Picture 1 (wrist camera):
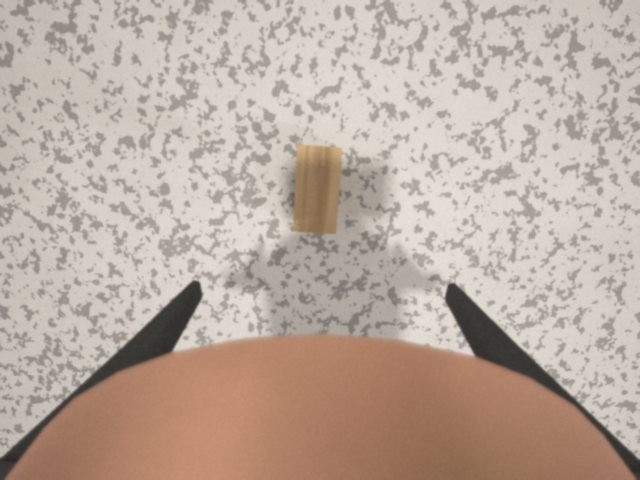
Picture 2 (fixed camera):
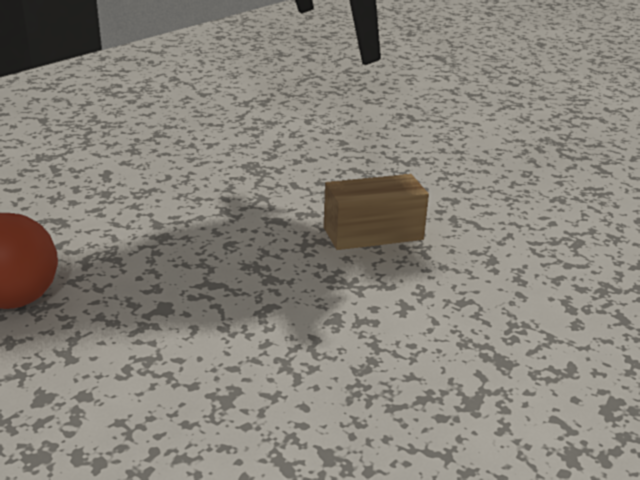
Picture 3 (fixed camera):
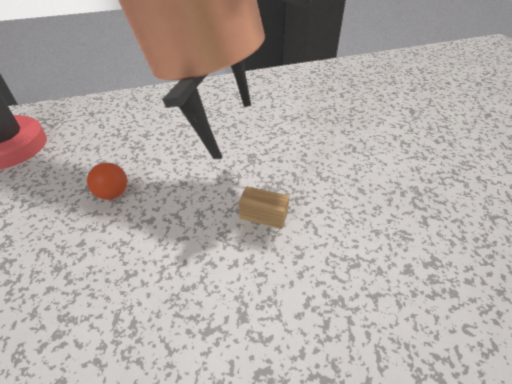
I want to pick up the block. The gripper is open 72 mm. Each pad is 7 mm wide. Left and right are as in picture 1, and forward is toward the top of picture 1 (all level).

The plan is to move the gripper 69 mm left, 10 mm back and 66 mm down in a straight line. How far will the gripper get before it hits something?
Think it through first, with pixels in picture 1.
Path of the gripper's tip: [323, 290] to [185, 258]
Height above the table: 96 mm to 29 mm
Nothing is in the way.
Answer: All the way
